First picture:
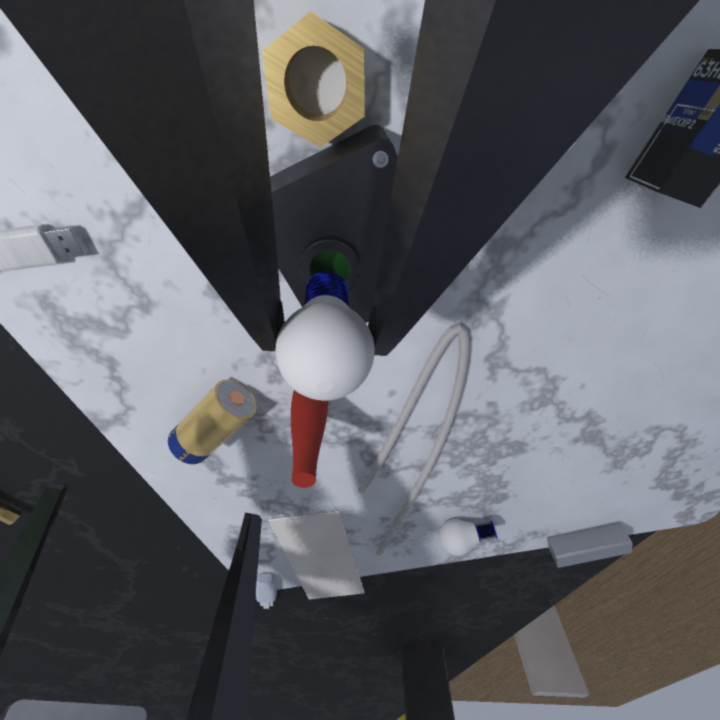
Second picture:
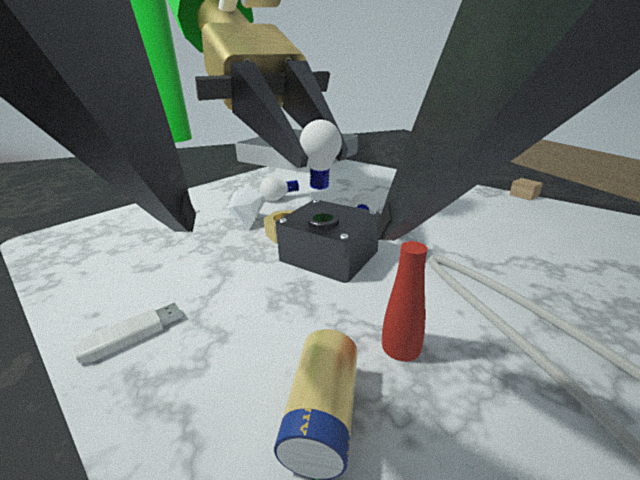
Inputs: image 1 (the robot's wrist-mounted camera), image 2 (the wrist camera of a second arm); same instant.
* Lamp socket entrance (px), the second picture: (323, 217)
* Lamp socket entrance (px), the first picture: (330, 269)
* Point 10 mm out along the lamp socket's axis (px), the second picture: (323, 204)
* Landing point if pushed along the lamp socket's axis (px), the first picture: (328, 260)
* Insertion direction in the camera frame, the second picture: [0.03, 0.88, 0.48]

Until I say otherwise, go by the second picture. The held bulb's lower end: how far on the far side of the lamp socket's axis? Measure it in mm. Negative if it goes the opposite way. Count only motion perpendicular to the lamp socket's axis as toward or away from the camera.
2.8

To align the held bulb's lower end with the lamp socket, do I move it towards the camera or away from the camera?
Towards

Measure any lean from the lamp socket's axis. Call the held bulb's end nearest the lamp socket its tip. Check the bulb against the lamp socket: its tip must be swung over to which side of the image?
Right
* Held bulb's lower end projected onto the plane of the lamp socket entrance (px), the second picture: (319, 216)
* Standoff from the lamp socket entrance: 22.7 mm
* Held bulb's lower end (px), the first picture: (326, 289)

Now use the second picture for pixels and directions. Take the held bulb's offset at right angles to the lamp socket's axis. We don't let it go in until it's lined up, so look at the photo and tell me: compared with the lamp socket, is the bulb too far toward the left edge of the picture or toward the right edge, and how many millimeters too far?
Toward the left edge, 2.4 mm

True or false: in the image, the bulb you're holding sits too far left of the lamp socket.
True
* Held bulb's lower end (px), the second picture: (319, 186)
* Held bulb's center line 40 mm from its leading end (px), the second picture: (321, 126)

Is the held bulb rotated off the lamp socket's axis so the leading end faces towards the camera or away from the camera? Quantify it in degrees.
Away, 5°

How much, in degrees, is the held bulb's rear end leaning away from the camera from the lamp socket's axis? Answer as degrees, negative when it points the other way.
-5

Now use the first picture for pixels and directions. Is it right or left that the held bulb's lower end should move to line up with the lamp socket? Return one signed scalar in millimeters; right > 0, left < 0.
0.8
